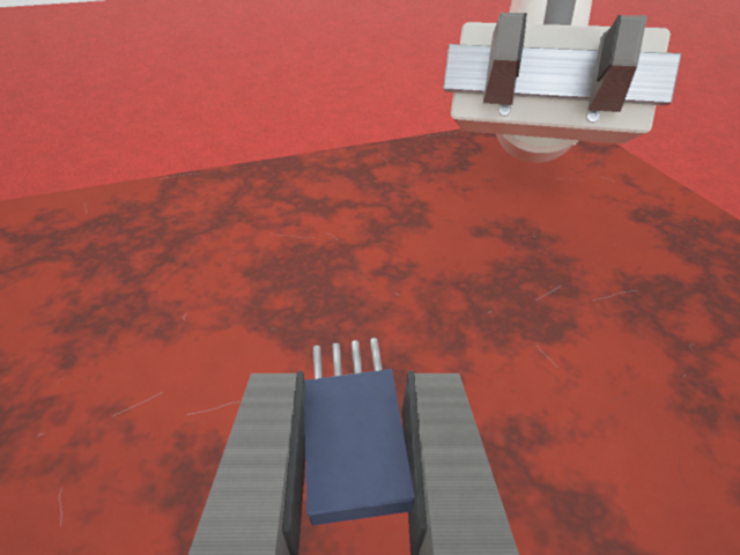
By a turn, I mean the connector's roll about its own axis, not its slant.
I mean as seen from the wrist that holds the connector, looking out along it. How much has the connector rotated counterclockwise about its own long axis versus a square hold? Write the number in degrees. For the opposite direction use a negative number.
5
